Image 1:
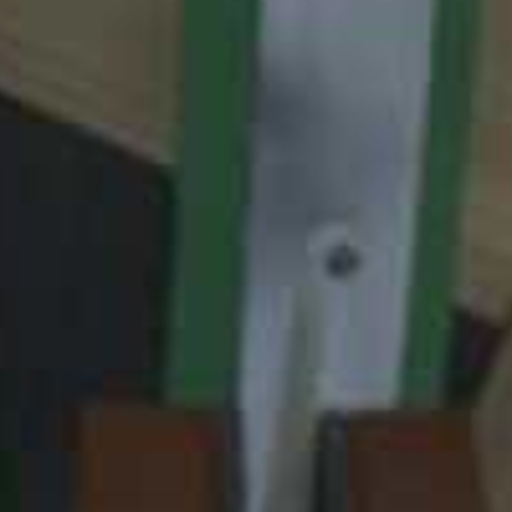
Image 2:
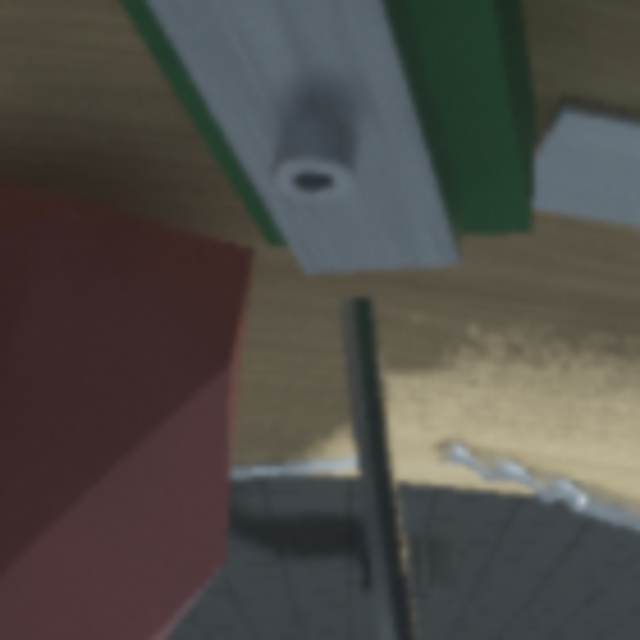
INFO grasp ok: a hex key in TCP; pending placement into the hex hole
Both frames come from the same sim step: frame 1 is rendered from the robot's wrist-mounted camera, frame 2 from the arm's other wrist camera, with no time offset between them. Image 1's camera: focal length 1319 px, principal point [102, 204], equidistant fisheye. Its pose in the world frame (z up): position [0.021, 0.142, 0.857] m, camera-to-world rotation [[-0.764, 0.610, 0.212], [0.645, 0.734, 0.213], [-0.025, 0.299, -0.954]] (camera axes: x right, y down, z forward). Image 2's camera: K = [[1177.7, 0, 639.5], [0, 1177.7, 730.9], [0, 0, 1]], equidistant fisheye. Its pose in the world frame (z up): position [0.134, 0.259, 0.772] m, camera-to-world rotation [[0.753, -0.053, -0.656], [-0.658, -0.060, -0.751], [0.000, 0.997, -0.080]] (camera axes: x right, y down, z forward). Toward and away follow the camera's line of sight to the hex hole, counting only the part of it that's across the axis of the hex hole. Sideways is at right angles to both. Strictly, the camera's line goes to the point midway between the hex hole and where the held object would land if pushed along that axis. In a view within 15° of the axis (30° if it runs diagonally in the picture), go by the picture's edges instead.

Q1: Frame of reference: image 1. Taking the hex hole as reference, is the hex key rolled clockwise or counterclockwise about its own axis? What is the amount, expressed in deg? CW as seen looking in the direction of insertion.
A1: Unclear from this view: somewhere between 18° clockwise and 22° counterclockwise. I'd look again from closer, or from another side.
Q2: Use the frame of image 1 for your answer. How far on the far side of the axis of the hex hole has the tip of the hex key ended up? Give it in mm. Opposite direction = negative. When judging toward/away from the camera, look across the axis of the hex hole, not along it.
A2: -4.1
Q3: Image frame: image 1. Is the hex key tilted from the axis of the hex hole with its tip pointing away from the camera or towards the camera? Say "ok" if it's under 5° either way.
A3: away
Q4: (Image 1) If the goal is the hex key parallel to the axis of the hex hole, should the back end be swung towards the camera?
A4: no
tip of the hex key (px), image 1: [312, 286]
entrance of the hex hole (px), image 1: [342, 262]
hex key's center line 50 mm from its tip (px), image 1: [288, 484]
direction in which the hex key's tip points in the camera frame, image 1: [0.19, -0.24, 0.95]
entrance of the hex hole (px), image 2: [312, 182]
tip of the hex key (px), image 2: [356, 302]
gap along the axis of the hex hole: 14.0 mm
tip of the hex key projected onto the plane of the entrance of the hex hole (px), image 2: [367, 188]
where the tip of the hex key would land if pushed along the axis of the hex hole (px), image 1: [298, 245]
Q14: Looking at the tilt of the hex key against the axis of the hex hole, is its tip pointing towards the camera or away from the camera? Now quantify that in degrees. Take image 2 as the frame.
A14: 0°
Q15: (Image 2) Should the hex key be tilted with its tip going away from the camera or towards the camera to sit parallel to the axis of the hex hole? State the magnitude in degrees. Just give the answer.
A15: 0°
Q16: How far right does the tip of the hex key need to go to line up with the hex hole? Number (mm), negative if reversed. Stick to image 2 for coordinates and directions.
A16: -5.9
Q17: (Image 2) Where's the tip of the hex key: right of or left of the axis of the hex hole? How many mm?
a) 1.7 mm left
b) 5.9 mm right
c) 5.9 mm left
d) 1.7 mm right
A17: b
